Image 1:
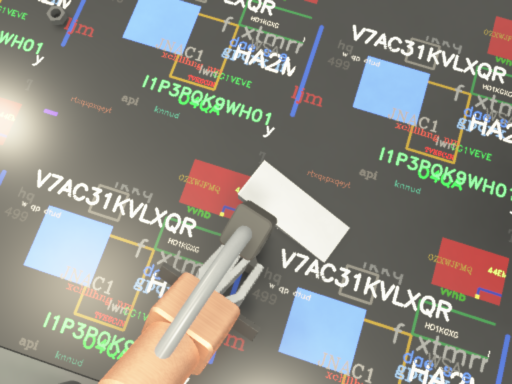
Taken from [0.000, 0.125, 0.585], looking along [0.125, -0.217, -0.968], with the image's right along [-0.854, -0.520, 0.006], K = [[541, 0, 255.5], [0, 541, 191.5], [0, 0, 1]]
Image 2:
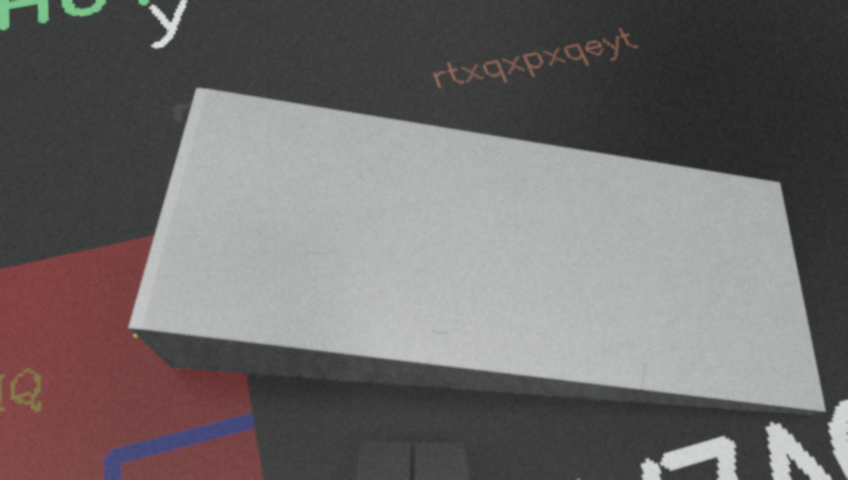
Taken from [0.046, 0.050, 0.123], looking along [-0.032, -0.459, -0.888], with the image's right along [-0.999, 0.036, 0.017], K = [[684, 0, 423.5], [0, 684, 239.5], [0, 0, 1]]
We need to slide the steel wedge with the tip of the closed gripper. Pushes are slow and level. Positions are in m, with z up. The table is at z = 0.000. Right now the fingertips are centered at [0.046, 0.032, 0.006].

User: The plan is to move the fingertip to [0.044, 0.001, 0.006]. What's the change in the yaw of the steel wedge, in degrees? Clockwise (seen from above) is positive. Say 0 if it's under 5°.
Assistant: 0

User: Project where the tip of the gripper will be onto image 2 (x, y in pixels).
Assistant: [418, 296]

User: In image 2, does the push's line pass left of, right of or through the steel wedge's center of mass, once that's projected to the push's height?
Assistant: Through it
